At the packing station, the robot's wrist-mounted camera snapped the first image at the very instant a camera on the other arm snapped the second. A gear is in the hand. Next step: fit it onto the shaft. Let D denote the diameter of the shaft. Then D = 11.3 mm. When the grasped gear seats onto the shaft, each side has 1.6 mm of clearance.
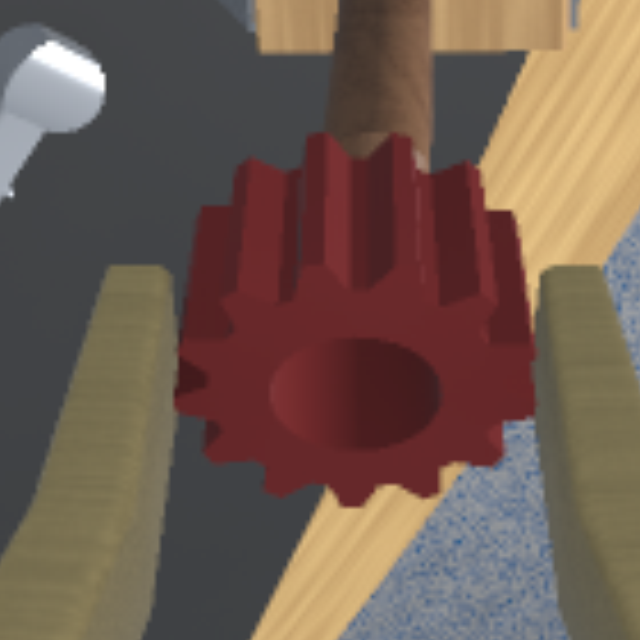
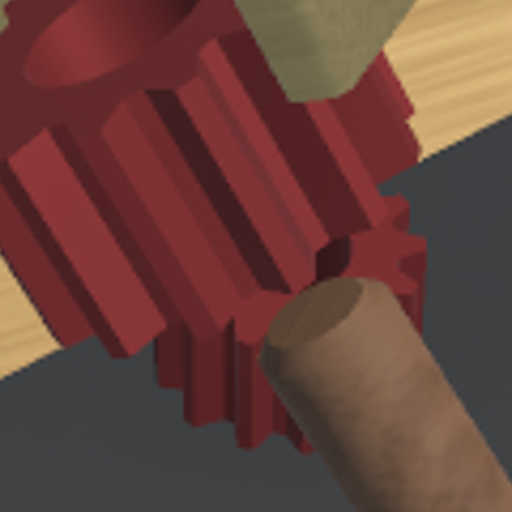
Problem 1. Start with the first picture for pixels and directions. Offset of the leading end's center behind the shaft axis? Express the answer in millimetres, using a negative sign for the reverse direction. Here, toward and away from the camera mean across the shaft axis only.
+1.1
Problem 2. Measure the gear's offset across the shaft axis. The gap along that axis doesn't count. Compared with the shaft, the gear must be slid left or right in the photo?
Right
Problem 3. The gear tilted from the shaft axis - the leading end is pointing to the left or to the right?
left
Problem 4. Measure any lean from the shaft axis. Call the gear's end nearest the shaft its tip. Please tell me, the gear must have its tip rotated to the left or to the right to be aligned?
To the right.
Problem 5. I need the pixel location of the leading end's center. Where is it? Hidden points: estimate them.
(355, 261)
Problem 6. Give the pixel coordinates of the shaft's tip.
(373, 187)
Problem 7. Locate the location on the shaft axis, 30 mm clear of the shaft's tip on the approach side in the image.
(357, 410)
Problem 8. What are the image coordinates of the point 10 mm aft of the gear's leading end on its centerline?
(355, 335)
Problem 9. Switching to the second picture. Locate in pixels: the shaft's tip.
(314, 312)
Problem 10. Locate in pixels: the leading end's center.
(229, 218)
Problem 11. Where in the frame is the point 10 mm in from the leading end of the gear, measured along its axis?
(164, 108)
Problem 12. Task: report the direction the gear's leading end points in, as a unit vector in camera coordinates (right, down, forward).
[0.45, 0.74, 0.50]
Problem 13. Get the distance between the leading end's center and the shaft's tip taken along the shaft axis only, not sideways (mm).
10.1
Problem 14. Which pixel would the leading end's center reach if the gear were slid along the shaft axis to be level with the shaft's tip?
(296, 322)
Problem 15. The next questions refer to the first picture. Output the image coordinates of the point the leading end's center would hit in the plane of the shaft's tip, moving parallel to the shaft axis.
(361, 195)
